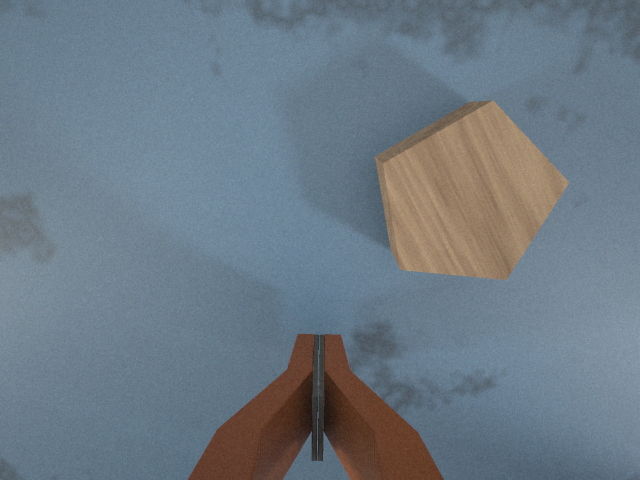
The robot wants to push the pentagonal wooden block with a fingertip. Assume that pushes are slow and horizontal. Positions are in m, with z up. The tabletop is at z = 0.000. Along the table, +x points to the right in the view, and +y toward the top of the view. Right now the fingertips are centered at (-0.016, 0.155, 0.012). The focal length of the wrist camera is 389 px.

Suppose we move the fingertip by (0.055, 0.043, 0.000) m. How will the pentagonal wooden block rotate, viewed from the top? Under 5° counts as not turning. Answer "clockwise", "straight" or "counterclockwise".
counterclockwise
